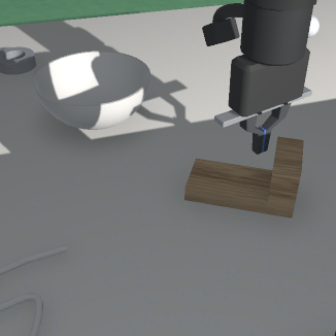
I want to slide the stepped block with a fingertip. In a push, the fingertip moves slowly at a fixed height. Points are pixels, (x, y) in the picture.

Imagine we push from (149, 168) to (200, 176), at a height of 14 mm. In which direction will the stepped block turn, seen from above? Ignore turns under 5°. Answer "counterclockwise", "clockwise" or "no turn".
no turn
